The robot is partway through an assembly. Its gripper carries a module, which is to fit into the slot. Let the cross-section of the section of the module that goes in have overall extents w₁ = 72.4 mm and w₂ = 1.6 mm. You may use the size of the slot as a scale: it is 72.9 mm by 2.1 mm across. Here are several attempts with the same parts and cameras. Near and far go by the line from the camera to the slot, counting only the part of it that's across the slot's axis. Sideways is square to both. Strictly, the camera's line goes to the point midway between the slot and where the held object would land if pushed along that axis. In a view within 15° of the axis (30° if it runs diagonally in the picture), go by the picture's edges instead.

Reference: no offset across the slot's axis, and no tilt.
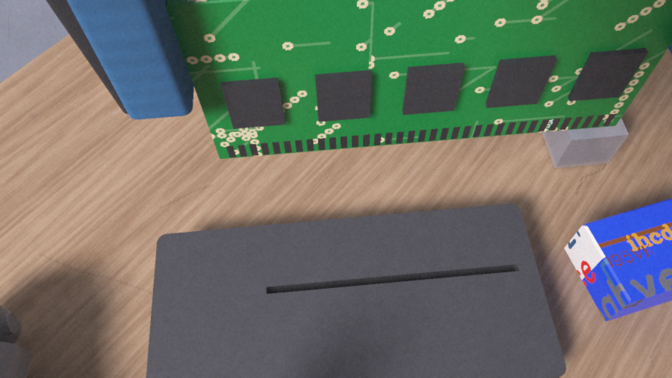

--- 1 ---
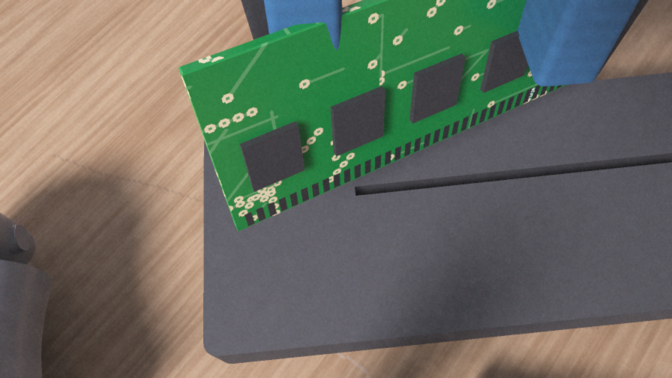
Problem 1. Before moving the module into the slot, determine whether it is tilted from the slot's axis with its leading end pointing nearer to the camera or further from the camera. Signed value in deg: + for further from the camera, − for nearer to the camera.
-10
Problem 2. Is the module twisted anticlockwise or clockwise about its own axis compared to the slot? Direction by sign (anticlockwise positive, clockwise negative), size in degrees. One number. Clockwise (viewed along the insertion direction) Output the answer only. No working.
23
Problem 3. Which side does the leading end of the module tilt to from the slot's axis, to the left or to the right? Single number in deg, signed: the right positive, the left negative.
4
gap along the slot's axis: 19.1 mm

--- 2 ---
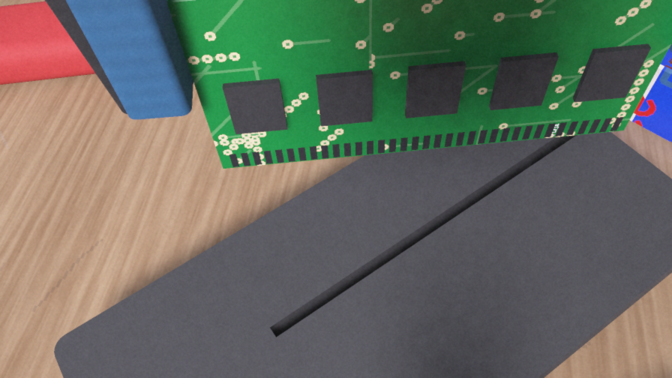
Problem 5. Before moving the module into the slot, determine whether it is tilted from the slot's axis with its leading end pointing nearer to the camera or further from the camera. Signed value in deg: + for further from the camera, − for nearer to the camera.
-2
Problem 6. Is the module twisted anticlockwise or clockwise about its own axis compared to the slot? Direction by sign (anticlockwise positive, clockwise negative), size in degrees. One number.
-30
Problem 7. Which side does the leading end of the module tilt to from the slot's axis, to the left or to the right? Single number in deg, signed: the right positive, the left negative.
0
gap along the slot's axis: 11.4 mm

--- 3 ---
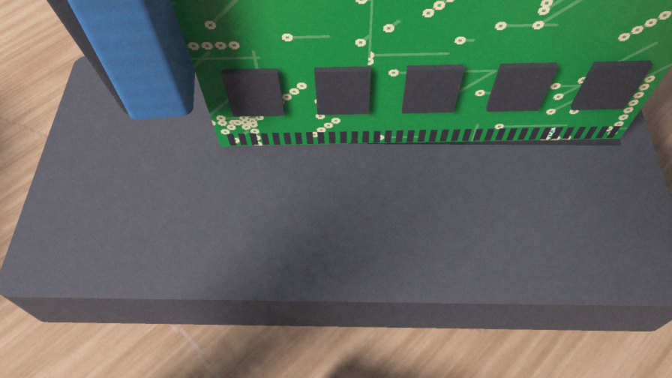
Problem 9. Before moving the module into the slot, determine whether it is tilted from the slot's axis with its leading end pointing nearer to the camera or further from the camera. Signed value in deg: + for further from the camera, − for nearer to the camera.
1
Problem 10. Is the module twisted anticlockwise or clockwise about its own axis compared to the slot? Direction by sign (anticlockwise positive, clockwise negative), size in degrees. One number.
2
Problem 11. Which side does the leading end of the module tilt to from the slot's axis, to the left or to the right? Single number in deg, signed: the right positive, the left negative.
0
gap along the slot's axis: 0.2 mm

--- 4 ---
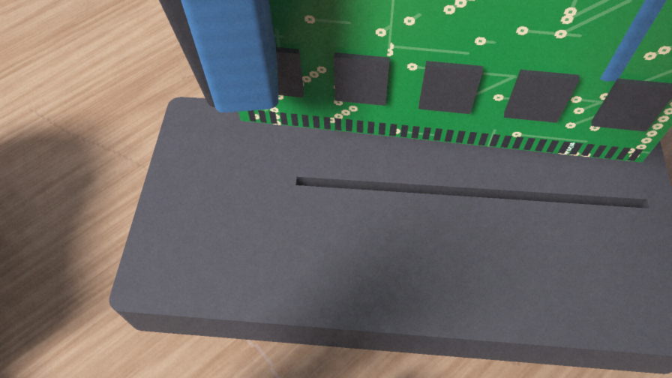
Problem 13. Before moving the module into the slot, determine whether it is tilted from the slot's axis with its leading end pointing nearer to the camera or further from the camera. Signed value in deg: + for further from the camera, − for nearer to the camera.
0
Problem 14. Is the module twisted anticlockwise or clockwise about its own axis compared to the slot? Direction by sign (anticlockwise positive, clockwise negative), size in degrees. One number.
-3
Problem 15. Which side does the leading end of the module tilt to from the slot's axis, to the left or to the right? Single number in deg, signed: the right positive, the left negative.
0
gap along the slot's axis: 18.2 mm

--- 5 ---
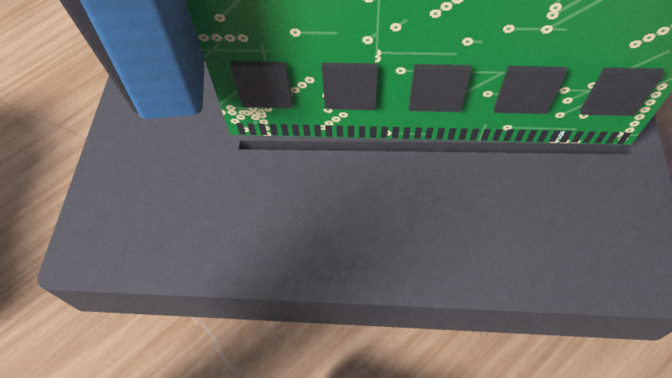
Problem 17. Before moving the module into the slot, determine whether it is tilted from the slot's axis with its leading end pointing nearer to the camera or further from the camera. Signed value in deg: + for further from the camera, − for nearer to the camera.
0
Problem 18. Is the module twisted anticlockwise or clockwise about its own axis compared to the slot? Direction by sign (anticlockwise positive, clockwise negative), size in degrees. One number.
2
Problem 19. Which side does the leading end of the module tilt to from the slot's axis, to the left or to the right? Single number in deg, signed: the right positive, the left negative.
-4
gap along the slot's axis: 3.8 mm

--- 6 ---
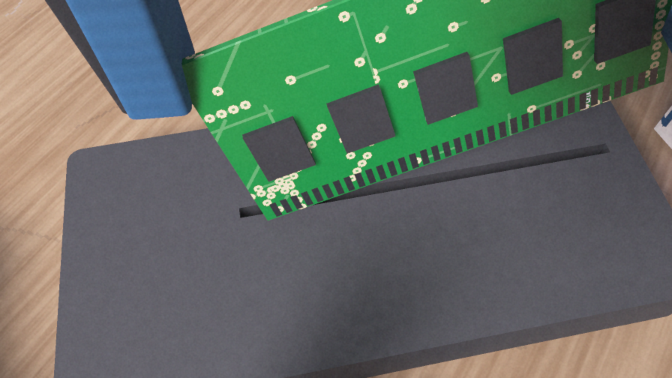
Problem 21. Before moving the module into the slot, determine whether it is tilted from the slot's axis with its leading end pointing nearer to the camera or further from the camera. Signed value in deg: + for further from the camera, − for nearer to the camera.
-6
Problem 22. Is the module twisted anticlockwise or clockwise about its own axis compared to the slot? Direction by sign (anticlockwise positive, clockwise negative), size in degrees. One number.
1
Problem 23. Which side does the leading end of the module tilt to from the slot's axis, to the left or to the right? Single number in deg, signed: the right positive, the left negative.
19
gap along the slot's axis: 9.6 mm

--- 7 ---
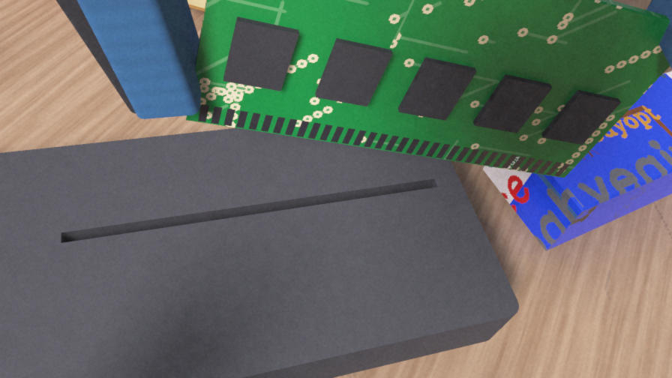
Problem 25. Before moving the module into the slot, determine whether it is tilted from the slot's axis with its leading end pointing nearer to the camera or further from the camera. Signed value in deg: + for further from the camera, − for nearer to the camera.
-7
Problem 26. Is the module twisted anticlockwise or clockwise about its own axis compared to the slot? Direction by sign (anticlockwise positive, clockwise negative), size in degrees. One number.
-10
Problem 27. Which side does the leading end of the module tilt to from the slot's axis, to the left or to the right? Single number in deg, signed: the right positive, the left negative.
-9
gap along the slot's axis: 17.0 mm
